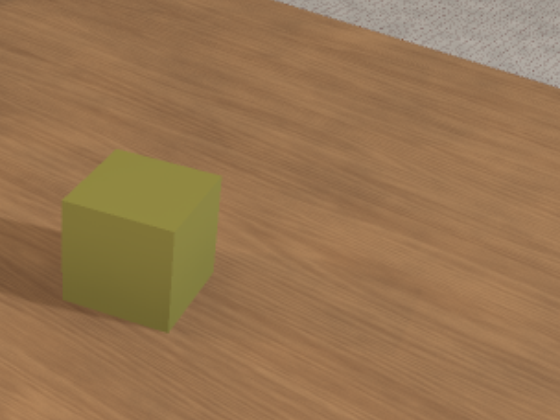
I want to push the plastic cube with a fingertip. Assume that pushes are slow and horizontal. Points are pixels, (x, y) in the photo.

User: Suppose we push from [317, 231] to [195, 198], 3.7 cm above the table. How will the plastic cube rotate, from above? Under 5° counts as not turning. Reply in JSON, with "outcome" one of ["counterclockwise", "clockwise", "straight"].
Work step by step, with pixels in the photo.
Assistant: In the photo, it goes mostly left.
The center of mass is at [141, 238]. Projected to the push's height, it's at [143, 201].
The push's line passes above the center of mass.
Pushing left, above the center of mass, turns it counterclockwise.
Answer: {"outcome": "counterclockwise"}
